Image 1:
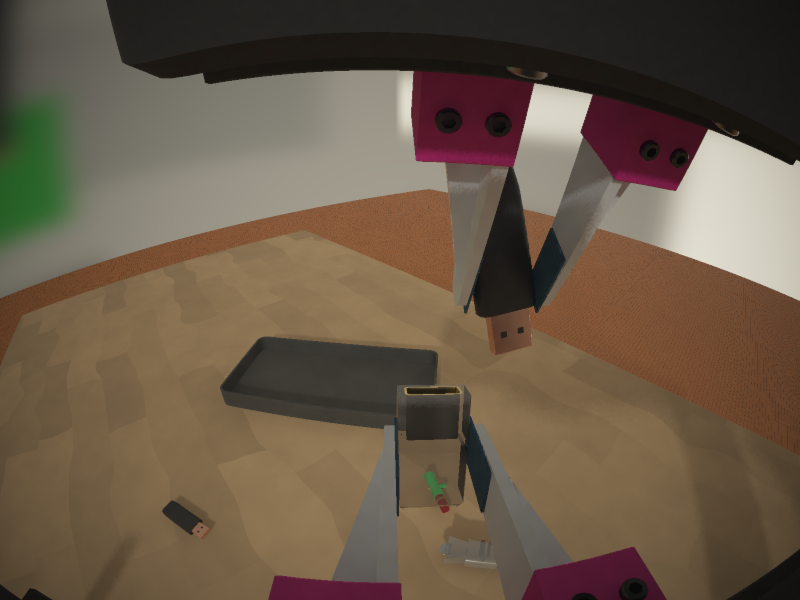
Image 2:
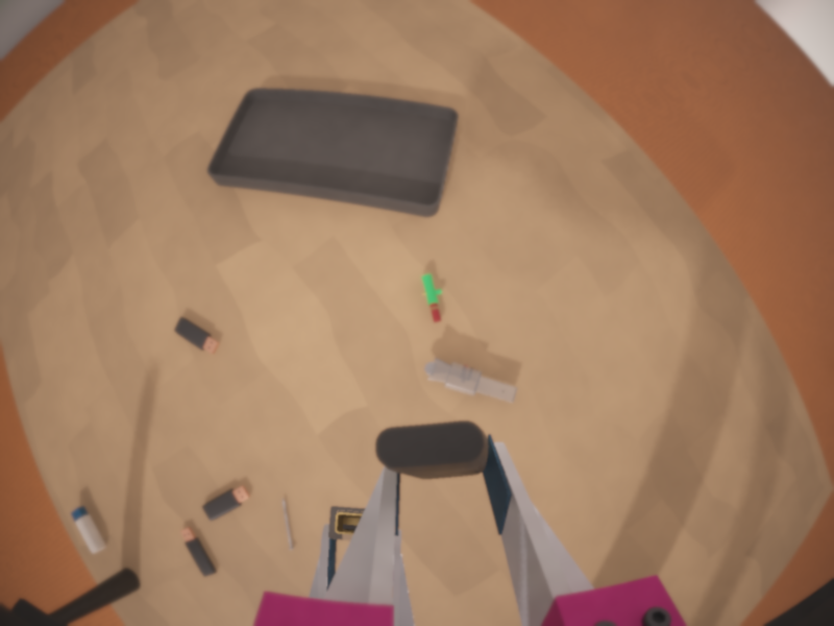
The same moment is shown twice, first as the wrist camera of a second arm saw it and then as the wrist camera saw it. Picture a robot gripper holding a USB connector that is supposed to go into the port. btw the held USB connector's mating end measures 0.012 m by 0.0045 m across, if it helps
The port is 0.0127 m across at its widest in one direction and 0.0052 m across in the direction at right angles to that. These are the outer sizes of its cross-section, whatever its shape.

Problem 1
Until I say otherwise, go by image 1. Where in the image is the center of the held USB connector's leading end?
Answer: [511, 348]
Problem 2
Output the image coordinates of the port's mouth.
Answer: [432, 390]
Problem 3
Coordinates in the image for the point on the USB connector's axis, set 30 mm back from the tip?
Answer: [497, 246]
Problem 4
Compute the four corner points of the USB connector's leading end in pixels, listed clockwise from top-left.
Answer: [489, 351], [526, 341], [532, 345], [495, 356]
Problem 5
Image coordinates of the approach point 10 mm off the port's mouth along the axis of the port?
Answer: [433, 350]
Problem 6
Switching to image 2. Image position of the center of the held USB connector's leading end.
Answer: [453, 467]
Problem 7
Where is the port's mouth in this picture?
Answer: [359, 524]
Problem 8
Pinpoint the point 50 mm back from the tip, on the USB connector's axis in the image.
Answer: [429, 445]
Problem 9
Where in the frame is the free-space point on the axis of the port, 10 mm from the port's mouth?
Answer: [356, 522]
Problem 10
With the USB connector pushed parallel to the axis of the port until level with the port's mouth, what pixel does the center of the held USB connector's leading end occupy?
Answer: [450, 471]
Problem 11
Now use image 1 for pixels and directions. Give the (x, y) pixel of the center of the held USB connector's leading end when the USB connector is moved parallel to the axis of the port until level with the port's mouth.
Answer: [509, 370]
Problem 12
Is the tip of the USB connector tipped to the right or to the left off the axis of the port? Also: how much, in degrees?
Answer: Right, 10 deg
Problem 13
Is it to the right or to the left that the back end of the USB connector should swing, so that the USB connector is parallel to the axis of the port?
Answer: Right
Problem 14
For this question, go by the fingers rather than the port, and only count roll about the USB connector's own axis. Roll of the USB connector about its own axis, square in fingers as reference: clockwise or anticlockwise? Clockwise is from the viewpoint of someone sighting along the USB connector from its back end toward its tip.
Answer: Anticlockwise
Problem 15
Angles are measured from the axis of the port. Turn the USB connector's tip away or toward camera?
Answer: toward
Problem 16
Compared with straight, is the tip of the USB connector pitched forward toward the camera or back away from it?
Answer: The tip is pitched back away from the camera.
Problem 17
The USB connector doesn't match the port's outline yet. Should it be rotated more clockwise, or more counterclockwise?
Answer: It should be rotated more clockwise.
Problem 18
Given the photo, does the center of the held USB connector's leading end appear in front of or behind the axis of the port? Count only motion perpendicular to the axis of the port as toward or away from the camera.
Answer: Behind
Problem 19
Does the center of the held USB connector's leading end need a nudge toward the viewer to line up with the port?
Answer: Yes
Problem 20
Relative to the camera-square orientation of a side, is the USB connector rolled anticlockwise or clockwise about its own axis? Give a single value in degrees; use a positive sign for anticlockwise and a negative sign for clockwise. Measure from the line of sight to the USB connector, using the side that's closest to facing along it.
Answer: 21
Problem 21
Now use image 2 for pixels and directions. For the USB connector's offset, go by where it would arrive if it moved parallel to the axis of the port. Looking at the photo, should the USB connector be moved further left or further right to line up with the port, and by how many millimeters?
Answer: Further left, 25.6 mm
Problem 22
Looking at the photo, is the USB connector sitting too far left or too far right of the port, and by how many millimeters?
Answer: Too far right, 25.6 mm
